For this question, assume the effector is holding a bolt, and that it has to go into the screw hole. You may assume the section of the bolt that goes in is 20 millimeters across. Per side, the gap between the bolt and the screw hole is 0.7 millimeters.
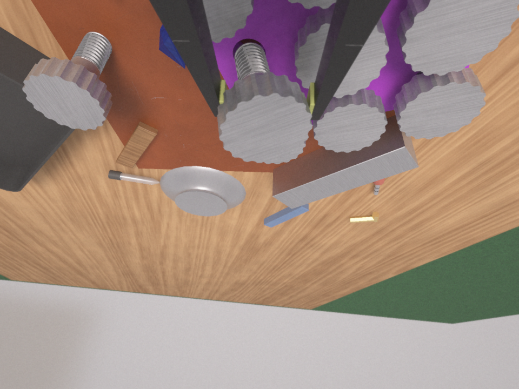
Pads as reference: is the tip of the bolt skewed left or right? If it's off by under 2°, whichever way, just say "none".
Left
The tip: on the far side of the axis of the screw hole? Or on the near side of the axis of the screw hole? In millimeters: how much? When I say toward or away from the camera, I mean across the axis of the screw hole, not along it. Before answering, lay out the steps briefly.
Tip at [249, 56], screw hole at [249, 54]
Gap along the axis ≈ 3.9 mm
Pushed straight in, it lands at [250, 53]
Its miss has a component of 1.6 px to the near side
Scale that way ≈ 1.42 px/mm
Offset = 1.6 / 1.42 = 1.1 mm
=> 1.1 mm to the near side
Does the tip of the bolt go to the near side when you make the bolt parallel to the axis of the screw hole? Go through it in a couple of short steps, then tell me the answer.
Tip at [249, 56]
50 mm back along its center line: [261, 110]
If it were straight, that would be at [243, 114]
The difference has a component of 5.0 px to the near side
At about 1.36 px/mm, that's 5.0 / 1.36 = 3.7 mm
Its rear end leans asin(3.7 / 50) = 4° that way, so its tip points to the far side
=> Yes
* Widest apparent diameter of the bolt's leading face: 29 px
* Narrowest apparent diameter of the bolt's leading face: 26 px
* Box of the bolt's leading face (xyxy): [235, 42, 263, 69]
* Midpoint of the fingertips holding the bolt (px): [267, 109]
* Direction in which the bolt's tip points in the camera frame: [-0.14, -0.83, 0.54]
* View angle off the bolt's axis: 32°
